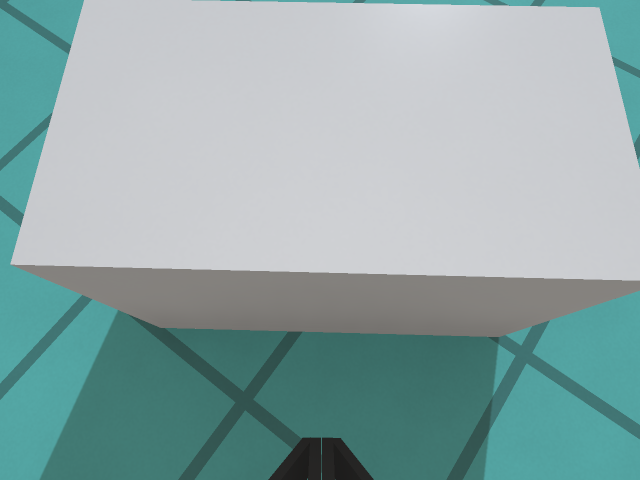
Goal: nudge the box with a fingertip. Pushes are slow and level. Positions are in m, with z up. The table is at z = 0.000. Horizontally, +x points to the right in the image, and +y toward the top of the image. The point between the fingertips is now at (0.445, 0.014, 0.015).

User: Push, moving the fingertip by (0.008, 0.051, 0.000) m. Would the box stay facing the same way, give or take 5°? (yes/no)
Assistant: no
